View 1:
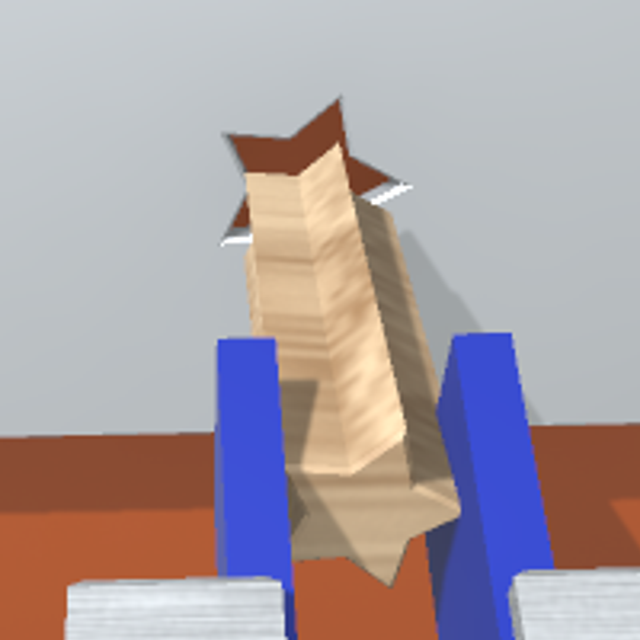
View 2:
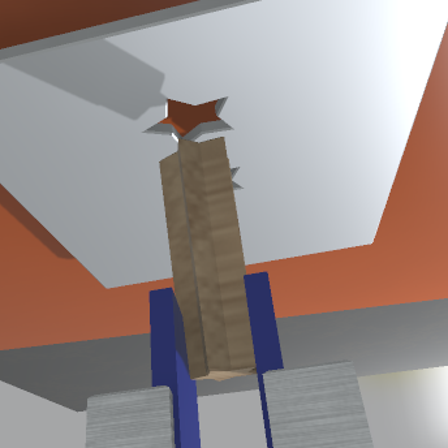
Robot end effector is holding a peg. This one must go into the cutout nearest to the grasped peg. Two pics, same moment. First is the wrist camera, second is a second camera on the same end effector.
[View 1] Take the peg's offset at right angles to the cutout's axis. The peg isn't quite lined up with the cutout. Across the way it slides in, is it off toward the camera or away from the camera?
toward
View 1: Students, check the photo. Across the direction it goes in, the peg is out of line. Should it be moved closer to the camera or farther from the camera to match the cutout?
Farther
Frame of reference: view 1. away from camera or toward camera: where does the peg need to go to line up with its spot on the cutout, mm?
away from camera, 0.9 mm
